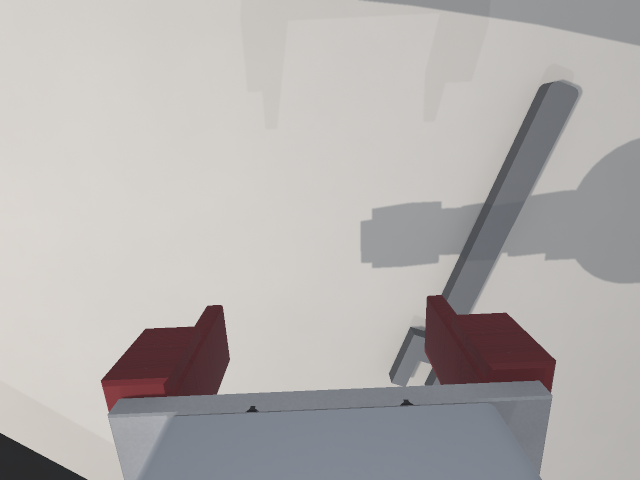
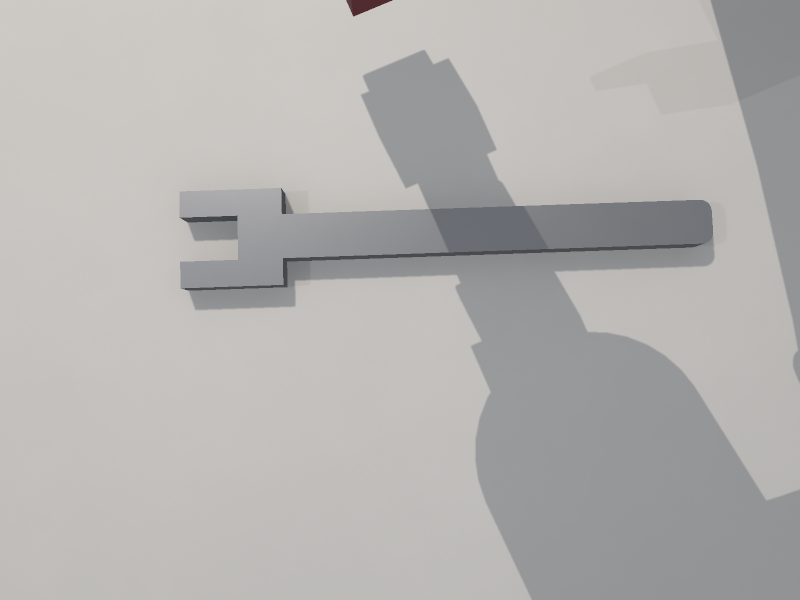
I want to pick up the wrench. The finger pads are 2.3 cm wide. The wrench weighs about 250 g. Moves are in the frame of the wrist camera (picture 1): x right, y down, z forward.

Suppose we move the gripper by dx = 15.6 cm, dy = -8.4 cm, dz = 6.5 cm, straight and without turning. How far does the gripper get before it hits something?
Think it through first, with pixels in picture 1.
Path of the gripper's tip: [325, 329] to [609, 145]
Height above the table: 8.6 cm to 0.0 cm
After 16.9 cm, a finger hits the wrench at [508, 172].
Answer: About 16.9 cm

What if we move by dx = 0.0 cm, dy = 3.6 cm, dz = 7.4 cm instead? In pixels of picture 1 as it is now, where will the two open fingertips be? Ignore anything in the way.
[259, 363] and [388, 357]

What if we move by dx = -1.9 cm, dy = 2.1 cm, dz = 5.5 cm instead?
[217, 347] and [358, 340]
